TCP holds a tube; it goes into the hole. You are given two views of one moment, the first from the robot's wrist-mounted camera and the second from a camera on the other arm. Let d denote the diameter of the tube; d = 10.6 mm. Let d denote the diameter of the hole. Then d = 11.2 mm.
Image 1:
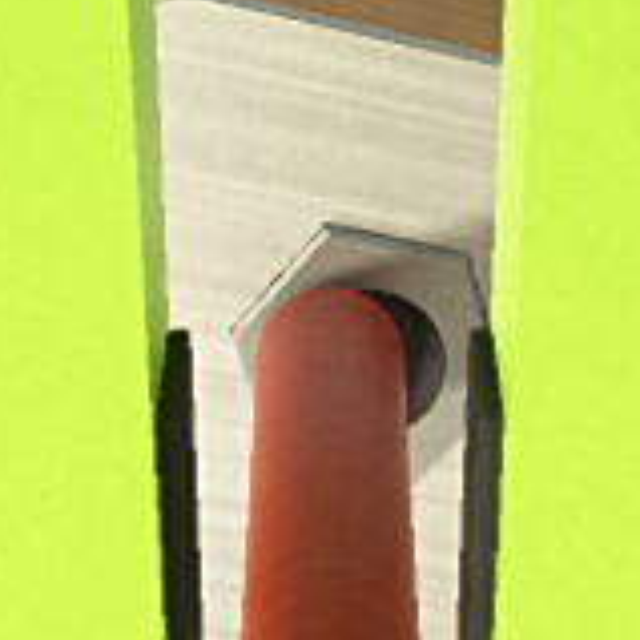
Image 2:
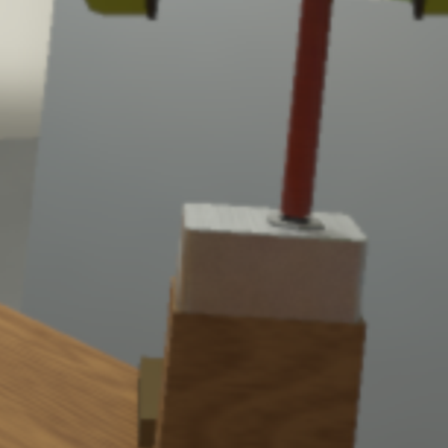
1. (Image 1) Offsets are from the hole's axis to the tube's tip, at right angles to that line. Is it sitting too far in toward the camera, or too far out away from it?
Too far in toward the camera
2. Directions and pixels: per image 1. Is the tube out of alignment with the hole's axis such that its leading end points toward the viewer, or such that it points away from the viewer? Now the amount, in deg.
0 degrees
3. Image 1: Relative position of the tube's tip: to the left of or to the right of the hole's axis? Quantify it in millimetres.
3 mm left
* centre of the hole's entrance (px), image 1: (370, 365)
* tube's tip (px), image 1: (330, 359)
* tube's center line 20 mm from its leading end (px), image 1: (330, 484)
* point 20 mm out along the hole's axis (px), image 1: (373, 490)
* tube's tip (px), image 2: (295, 213)
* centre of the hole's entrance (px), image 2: (295, 219)
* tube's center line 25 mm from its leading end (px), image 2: (303, 138)
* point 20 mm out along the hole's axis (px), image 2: (301, 159)
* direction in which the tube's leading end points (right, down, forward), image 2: [-0.10, 0.99, -0.01]
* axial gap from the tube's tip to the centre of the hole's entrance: 1 mm
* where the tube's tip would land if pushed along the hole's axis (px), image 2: (295, 217)
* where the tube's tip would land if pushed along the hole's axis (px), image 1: (330, 352)
